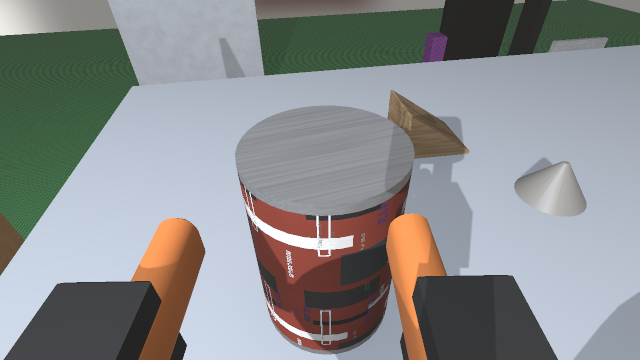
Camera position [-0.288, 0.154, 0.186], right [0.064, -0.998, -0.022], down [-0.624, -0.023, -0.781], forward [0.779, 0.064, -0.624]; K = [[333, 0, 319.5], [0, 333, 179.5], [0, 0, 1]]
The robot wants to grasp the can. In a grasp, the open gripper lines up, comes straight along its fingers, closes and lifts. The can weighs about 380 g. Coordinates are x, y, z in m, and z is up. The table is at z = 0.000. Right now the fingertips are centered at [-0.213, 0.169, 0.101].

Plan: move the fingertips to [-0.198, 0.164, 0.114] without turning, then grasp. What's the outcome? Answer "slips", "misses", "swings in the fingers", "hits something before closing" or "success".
slips

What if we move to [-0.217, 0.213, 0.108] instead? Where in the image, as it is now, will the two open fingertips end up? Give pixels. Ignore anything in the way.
[62, 227] and [252, 224]

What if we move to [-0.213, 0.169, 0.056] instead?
[229, 308] and [375, 305]
